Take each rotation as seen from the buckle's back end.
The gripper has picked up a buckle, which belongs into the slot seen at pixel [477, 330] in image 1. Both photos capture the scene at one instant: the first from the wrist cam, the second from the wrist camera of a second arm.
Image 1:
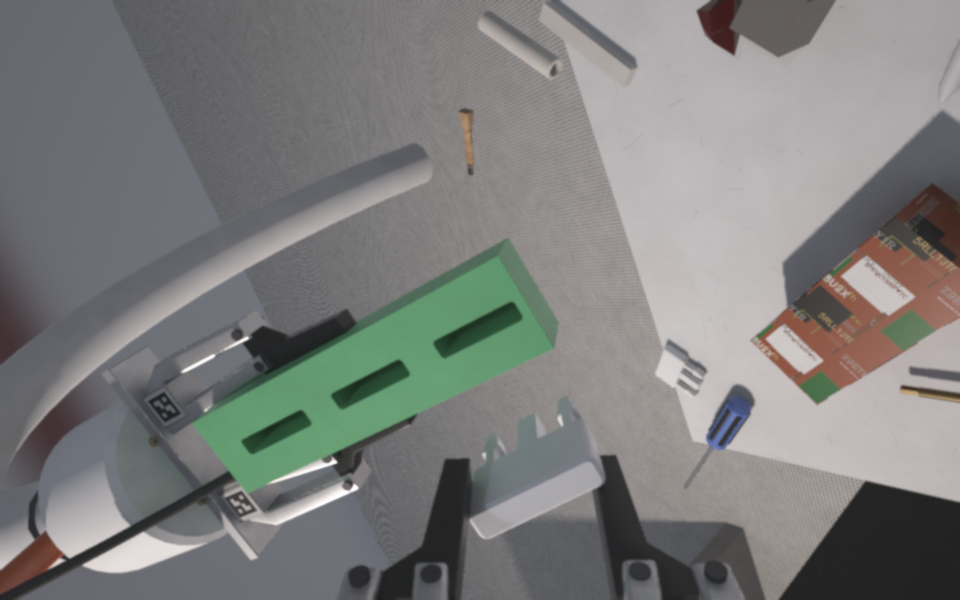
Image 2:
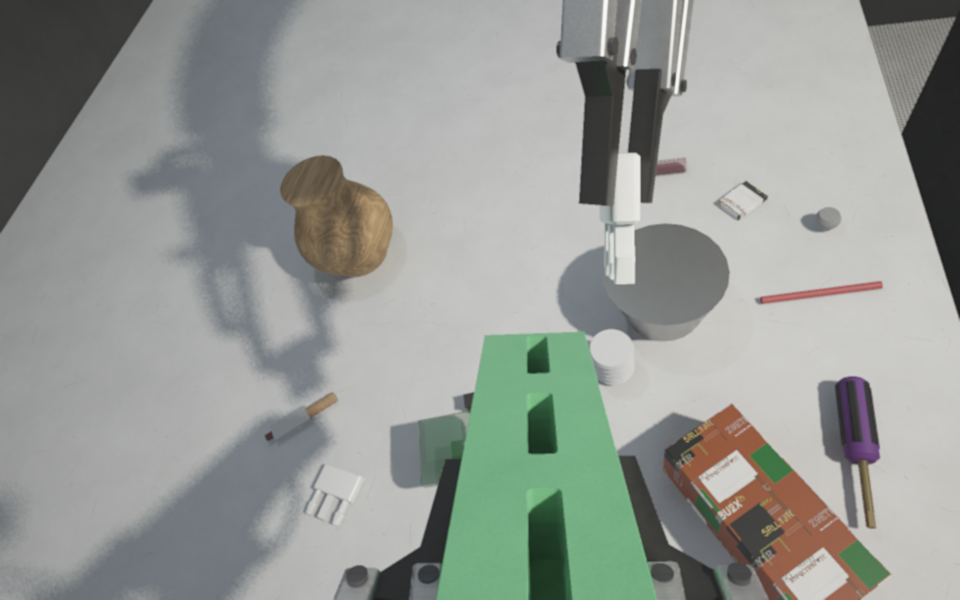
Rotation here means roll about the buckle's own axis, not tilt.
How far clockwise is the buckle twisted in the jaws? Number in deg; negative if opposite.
-27
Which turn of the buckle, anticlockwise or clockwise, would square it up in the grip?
clockwise
